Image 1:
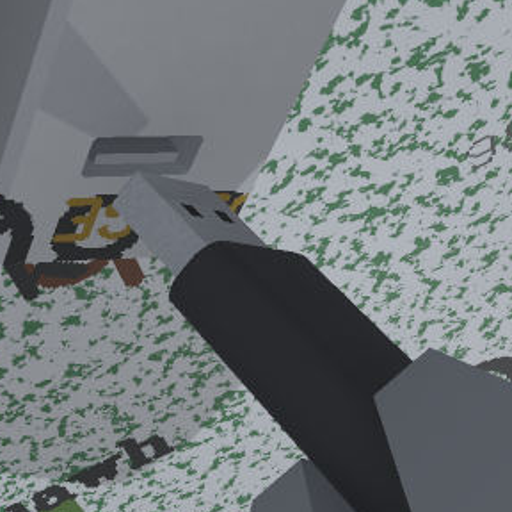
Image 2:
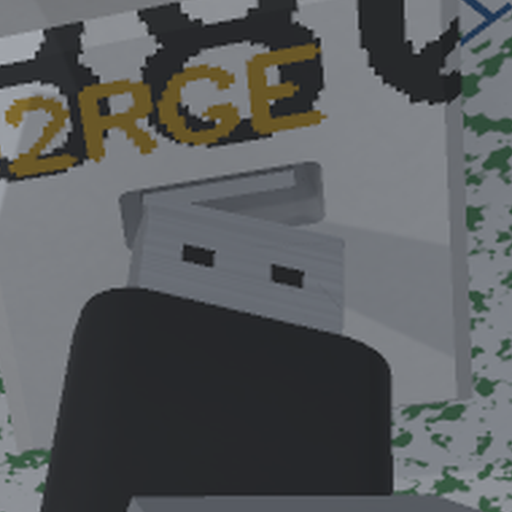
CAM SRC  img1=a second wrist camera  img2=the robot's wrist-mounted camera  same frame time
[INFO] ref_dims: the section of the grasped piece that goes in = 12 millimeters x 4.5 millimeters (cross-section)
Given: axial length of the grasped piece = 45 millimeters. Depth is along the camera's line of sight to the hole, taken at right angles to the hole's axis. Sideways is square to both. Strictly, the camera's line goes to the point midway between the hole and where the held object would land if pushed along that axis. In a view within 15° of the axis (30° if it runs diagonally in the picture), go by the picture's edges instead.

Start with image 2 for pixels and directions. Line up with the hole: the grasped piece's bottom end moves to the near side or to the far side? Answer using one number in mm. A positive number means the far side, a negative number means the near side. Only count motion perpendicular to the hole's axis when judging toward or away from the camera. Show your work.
Image 2: tip at [236, 240], hole at [220, 207]
Image 1: tip at [159, 194], hole at [142, 156]
Let g be the gap along the axis, d the offset away from image 2's camera, and s the offset to the right in image 2
s ≈ 0.3 mm
In image 2 it looks 2.4 mm out along the axis: 0.58 g + 0.81 d = 2.4
In image 1 it looks 4.2 mm out along the axis: 0.74 g - 0.55 d - 0.39 s = 4.2
Solving: g = 5.2 mm, d = -0.8 mm
Answer: 0.8

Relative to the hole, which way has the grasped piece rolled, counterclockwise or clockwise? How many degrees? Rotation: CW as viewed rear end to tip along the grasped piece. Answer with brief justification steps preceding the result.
Across its tip, its midline runs from [141, 218] to [333, 262]
Matched to the hole, that would run from [139, 243] to [338, 235]
So it's rolled about 21° clockwise
Answer: clockwise, 21 deg

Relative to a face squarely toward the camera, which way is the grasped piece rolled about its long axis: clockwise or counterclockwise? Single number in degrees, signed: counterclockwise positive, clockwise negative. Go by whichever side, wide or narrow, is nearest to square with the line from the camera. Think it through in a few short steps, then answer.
Across its tip, its midline runs from [141, 218] to [333, 262]
Square to the camera, that would run from [138, 233] to [338, 246]
So it's rolled about 12° clockwise
Answer: -12

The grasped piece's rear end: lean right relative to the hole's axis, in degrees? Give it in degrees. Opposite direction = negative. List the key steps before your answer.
Tip at [236, 240]
20 mm back along its center line: [218, 440]
If it were straight, that would be at [299, 437]
The difference has a component of 78.3 px left
At about 18.87 px/mm, that's 78.3 / 18.87 = 4.1 mm
Its rear end leans asin(4.1 / 20) = 12° that way, so its tip points right
Answer: -12

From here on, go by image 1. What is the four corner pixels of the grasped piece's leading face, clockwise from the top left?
[135, 169], [207, 184], [181, 217], [108, 204]

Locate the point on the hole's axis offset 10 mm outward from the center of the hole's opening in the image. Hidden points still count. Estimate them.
[184, 220]

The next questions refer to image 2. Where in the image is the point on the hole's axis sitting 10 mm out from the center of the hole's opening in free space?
[248, 293]

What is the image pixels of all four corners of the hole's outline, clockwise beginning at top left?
[117, 193], [320, 159], [326, 221], [127, 252]

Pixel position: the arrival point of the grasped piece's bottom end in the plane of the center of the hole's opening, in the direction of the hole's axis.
[222, 197]

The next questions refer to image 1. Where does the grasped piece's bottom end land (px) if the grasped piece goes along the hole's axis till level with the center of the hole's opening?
[138, 162]
